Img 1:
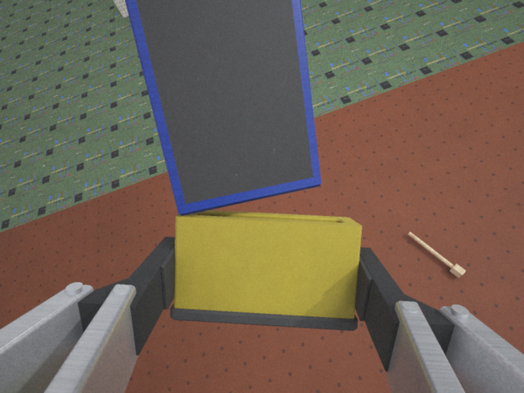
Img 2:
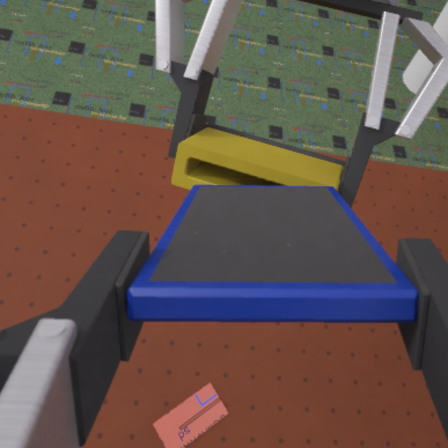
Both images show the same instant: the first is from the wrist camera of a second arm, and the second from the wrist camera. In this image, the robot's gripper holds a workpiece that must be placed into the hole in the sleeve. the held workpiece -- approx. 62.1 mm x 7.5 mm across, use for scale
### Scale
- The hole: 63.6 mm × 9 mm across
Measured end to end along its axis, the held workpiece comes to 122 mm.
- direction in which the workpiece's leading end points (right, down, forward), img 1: [0.16, 0.95, 0.26]
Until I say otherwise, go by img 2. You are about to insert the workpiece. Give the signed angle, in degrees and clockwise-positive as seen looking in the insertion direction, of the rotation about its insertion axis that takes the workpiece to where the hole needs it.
+13°
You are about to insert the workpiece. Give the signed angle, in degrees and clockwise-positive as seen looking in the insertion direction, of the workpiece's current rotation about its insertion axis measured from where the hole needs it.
-13°
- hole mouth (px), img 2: (251, 185)
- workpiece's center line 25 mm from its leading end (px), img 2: (264, 205)
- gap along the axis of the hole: 7.4 mm
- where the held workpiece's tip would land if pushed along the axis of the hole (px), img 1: (251, 216)
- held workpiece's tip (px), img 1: (251, 199)
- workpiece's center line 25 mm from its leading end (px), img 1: (241, 141)
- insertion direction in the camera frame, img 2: [0.21, -0.21, 0.95]
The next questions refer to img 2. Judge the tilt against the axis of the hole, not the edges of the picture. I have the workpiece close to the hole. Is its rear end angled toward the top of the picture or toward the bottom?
Top
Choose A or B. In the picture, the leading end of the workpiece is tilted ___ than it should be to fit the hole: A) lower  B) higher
A
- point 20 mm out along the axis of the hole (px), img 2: (239, 199)
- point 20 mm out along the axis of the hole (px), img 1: (270, 171)
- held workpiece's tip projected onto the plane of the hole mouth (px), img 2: (267, 188)
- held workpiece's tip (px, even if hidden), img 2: (263, 193)
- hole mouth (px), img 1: (268, 216)
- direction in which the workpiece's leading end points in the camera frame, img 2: [-0.02, -0.10, 0.99]
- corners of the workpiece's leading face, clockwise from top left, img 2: (195, 186), (331, 188), (330, 199), (195, 198)
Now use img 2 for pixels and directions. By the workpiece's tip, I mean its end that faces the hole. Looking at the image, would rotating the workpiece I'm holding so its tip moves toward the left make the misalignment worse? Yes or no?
Yes
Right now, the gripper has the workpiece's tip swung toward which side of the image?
Left
